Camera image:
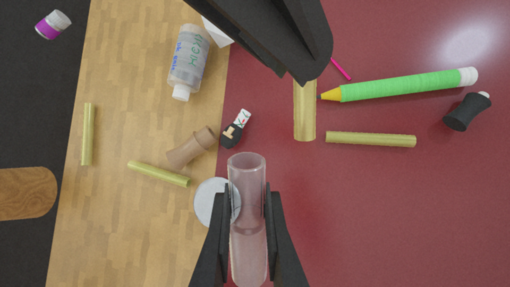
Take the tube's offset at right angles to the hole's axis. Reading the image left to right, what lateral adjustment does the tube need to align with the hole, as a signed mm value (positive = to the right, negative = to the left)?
-26.6 mm
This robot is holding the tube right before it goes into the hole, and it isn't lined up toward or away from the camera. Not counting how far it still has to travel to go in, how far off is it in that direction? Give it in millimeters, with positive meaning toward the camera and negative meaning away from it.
-24.1 mm
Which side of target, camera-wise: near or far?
Far.
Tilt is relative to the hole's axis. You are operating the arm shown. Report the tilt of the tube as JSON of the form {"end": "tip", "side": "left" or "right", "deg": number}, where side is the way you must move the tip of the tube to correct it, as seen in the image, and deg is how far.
{"end": "tip", "side": "left", "deg": 5}
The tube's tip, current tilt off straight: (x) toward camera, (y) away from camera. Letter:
x
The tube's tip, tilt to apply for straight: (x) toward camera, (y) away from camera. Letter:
y
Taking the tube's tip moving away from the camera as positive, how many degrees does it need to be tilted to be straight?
5°
